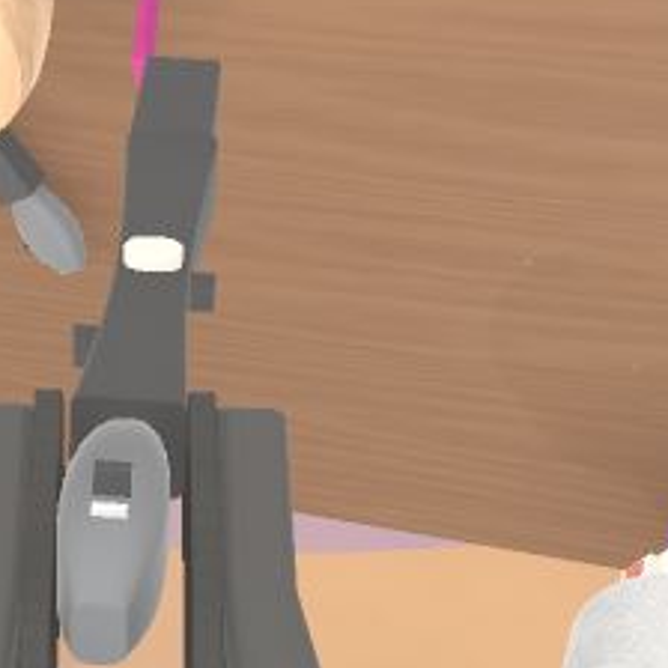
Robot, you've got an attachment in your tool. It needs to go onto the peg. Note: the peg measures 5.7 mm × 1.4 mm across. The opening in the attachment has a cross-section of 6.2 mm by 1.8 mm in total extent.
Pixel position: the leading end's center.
x=180, y=112
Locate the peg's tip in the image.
x=142, y=80
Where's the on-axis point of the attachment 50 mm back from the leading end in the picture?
x=139, y=375
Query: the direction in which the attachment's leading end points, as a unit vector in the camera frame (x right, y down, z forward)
[0.09, -0.59, 0.80]
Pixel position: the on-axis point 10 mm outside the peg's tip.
x=138, y=130
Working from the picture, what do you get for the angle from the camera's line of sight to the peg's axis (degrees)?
31°
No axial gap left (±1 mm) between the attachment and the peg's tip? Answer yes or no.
No
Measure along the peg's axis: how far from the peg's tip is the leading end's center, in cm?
0.73 cm
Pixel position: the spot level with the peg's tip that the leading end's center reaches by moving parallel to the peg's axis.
x=182, y=76
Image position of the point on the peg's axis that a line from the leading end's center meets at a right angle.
x=139, y=116
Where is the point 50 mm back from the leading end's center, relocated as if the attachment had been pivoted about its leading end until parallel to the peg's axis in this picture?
x=164, y=432
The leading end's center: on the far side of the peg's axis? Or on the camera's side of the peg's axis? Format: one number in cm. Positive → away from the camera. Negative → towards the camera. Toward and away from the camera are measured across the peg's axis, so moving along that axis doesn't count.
-0.09
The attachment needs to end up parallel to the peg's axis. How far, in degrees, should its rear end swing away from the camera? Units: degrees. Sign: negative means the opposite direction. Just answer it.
+7
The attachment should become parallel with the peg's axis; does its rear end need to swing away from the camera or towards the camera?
Away
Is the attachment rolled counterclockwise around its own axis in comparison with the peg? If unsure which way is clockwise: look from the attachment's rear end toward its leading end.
No
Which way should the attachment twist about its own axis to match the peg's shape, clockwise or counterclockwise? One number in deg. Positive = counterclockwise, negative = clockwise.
+12
